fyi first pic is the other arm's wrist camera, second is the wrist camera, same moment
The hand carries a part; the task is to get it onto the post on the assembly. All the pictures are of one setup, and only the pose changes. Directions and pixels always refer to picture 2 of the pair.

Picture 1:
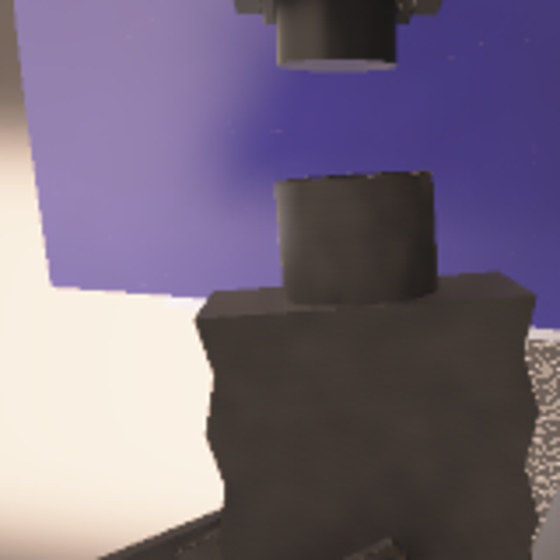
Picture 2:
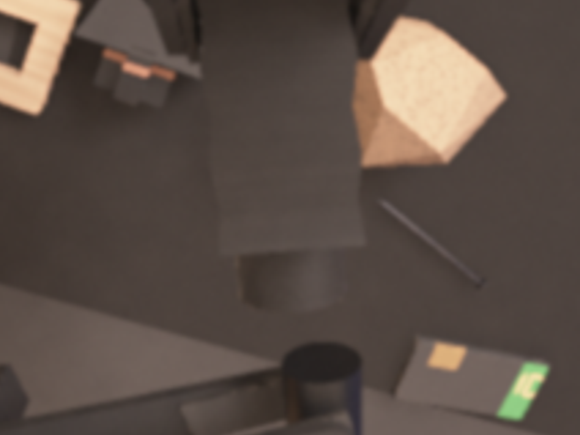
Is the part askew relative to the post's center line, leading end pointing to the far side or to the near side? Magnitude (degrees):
Near side, 4°

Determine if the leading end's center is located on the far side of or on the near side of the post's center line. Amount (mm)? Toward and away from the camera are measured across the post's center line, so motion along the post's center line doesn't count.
Far side, 2 mm

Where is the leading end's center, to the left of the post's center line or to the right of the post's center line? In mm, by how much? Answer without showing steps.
Left, 5 mm
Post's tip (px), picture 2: [321, 361]
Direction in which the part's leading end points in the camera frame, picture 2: [0.08, 0.90, 0.42]

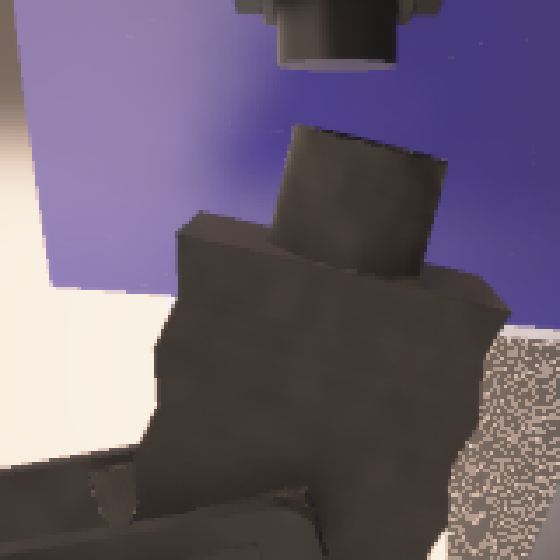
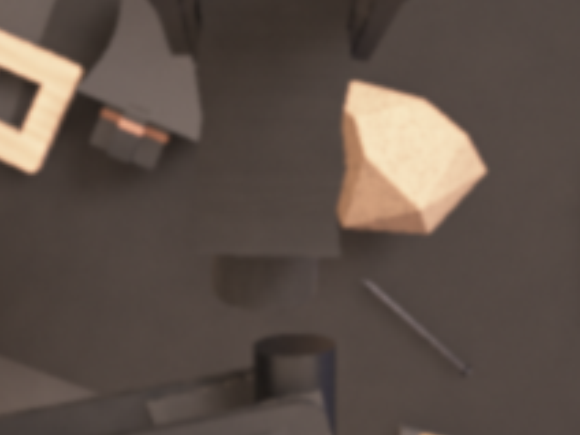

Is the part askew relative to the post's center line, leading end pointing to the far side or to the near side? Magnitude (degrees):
Far side, 13°

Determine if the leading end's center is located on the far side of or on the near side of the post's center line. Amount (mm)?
Far side, 4 mm

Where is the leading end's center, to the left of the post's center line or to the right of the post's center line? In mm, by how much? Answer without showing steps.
Left, 6 mm
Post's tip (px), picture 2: [294, 344]
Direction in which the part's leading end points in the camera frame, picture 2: [-0.02, 0.88, 0.48]

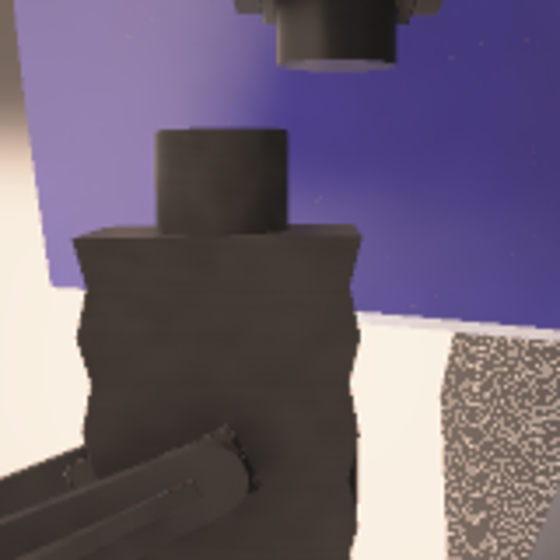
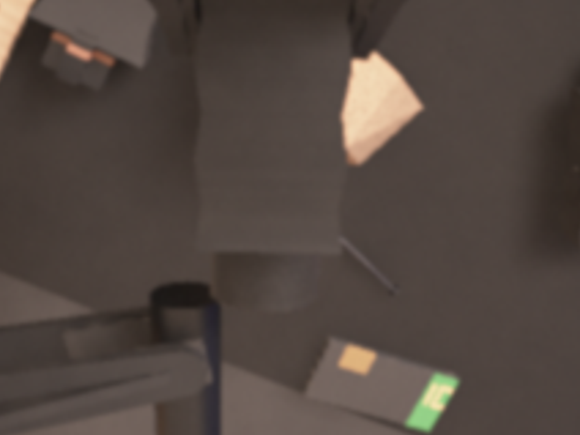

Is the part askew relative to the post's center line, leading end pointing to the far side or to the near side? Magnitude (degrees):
0°

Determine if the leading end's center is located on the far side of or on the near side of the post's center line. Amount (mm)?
Near side, 19 mm

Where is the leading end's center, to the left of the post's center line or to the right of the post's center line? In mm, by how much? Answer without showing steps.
Right, 17 mm
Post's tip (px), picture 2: [185, 294]
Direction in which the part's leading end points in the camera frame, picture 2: [-0.02, 0.90, 0.44]
